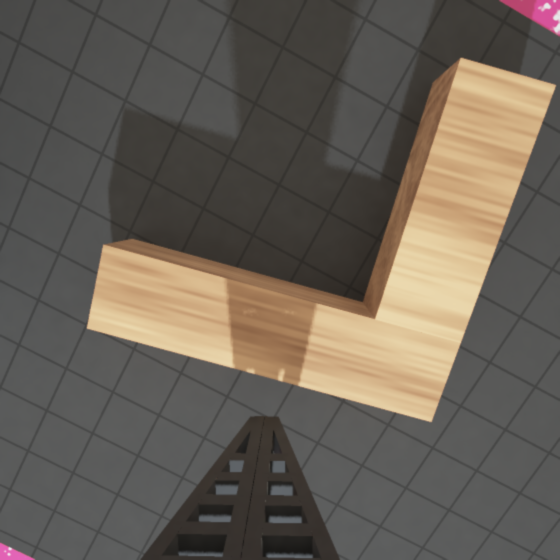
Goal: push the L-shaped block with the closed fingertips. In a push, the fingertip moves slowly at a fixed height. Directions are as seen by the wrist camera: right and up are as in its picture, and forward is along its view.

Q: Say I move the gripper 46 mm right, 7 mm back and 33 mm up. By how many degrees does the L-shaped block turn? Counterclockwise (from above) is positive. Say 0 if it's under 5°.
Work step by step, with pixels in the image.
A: The push goes from [264, 424] to [403, 330].
In the image, it goes mostly right.
The center of mass is at [340, 279].
The push's line passes below the center of mass.
Pushing right, below the center of mass, turns it counterclockwise.
Answer: 18
